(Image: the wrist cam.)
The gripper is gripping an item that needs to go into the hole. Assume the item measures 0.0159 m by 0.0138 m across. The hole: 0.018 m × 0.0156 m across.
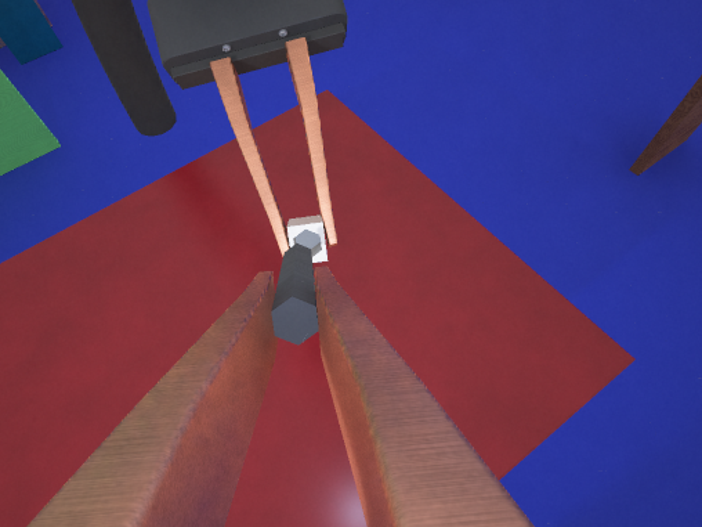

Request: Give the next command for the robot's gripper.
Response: Shift the item 4.7 mm right and 1.3 mm up in the image. Then slide it straight in.
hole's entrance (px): (307, 244)
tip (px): (298, 258)
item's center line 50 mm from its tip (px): (297, 284)
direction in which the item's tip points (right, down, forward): [-0.03, -0.20, 0.98]
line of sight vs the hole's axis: 12°
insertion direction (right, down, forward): [-0.02, -0.23, 0.97]
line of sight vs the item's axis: 12°
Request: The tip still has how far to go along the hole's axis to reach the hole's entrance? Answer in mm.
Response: Hard to tell when looking along the axis: probably 11 to 37 mm. A look from the side would help.
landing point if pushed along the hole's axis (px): (299, 246)
